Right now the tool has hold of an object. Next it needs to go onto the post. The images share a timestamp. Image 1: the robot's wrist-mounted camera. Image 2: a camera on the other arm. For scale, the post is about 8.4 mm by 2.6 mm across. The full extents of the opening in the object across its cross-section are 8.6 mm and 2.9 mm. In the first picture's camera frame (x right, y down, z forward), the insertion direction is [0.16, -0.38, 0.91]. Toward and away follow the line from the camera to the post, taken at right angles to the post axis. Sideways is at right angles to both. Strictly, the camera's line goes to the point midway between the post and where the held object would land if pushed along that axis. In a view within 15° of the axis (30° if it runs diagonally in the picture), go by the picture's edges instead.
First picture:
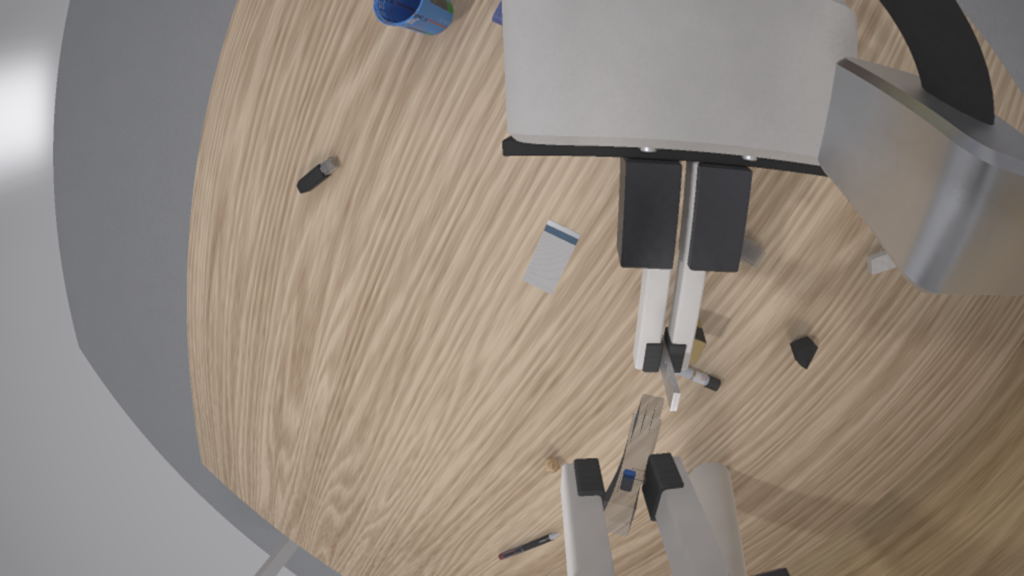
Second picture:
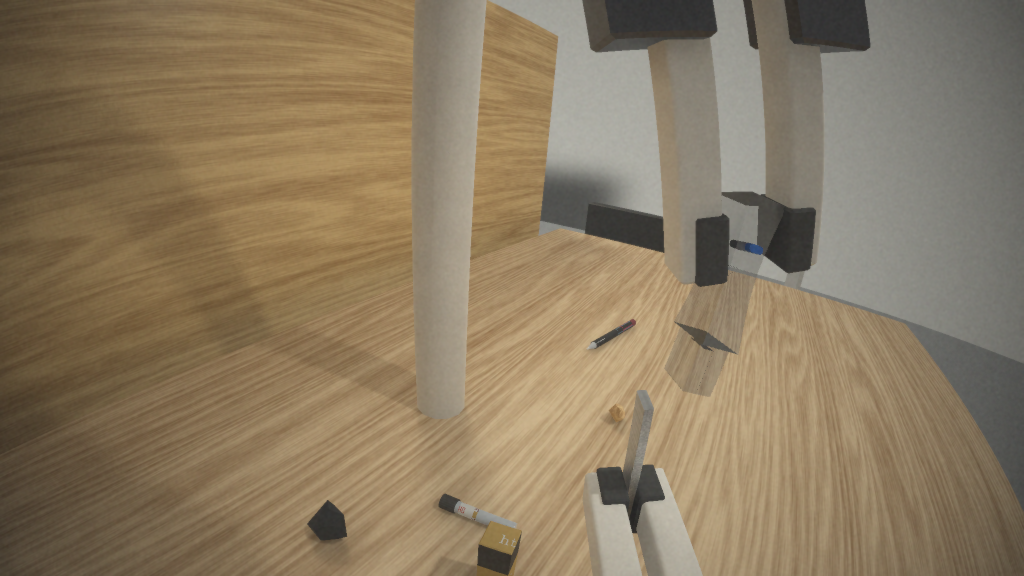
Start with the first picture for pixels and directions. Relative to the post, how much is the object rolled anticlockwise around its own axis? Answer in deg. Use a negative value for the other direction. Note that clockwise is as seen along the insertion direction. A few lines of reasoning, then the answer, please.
Across its leading end, its midline runs from (640, 406) to (661, 411)
Matched to the post, that would run from (640, 406) to (661, 411)
So it's rolled about 0°
Final answer: 0
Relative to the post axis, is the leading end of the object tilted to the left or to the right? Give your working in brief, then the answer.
Leading end at (651, 408)
30 mm back along its center line: (630, 475)
If it were straight, that would be at (660, 469)
The difference has a component of 31.8 px to the left
At about 3.27 px/mm, that's 31.8 / 3.27 = 9.7 mm
Its tail end leans asin(9.7 / 30) = 19° that way, so its leading end points to the right
Final answer: Right
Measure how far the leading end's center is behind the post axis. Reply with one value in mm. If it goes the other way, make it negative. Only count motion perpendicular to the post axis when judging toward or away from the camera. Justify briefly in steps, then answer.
The first picture: leading end at (651, 408), post at (675, 402)
The second picture: leading end at (686, 382), post at (645, 399)
Let g be the gap along the axis, d the offset away from the first picture's camera, and s the offset to the right in the first picture
s ≈ -9.1 mm
In the first picture it looks -0.2 mm out along the axis: 0.64 g + 0.77 d + 0.03 s = -0.2
In the second picture it looks 9.4 mm across the axis (right is positive): -0.62 d - 0.79 s = 9.4
Solving: g = 4.4 mm, d = -3.6 mm
Final answer: -3.6
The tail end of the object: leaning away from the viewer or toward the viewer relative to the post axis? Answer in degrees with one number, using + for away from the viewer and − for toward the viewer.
+3
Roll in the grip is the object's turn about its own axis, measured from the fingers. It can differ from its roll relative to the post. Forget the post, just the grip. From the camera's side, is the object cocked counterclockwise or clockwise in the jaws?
counterclockwise
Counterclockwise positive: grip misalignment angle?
+3°
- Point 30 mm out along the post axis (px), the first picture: (688, 460)
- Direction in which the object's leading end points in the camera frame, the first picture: [0.43, -0.50, 0.75]
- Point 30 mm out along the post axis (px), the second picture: (660, 283)
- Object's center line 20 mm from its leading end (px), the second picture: (715, 305)
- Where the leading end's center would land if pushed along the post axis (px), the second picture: (682, 398)
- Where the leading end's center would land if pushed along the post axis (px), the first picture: (649, 400)
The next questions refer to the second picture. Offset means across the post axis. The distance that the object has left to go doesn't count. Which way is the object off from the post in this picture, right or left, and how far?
Right, 9.2 mm
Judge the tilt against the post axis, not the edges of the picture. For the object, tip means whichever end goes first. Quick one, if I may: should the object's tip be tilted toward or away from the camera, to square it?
Away
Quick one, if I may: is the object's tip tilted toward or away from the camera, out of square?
Toward
